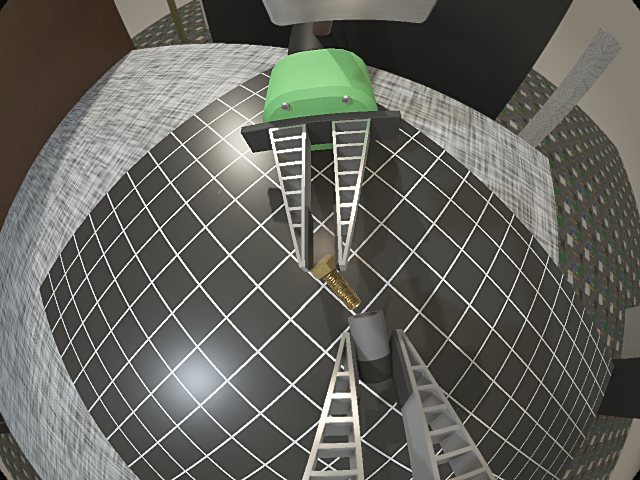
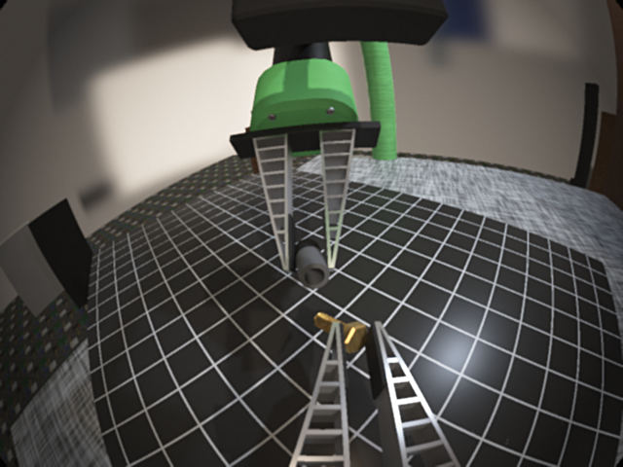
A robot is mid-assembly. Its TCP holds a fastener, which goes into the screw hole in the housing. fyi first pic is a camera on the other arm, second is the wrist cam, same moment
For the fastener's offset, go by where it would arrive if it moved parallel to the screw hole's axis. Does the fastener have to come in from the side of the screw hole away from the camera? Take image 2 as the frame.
Yes
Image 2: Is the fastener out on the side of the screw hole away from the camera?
Yes
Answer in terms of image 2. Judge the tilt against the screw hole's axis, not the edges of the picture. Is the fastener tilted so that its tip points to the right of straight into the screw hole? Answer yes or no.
no
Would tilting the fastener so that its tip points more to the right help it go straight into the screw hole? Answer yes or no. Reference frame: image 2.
yes
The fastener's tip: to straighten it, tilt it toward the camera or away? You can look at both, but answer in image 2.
Toward, by 13°.
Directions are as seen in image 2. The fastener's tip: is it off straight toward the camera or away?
Away, by 13°.
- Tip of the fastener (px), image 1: (354, 305)
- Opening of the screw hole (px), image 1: (365, 314)
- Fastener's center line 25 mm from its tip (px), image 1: (324, 267)
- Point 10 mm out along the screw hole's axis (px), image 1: (360, 290)
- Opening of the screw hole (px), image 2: (314, 276)
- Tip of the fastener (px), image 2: (319, 319)
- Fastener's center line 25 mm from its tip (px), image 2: (353, 336)
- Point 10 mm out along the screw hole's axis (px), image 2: (318, 289)
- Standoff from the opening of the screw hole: 2.2 mm
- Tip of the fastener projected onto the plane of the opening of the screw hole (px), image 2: (318, 316)
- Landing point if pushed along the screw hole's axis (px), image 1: (355, 309)
